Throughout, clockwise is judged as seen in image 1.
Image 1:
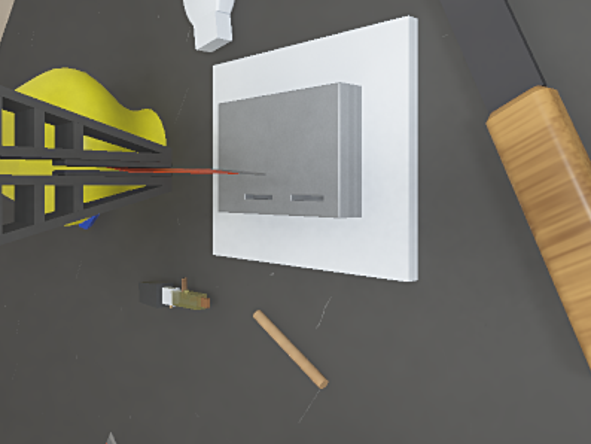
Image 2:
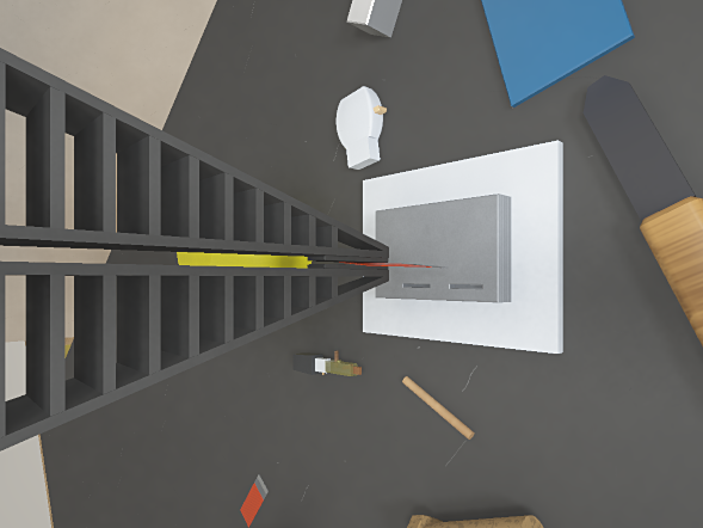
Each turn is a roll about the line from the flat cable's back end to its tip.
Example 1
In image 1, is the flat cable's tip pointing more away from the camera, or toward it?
away
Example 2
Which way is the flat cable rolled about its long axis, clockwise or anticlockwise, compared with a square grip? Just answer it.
clockwise
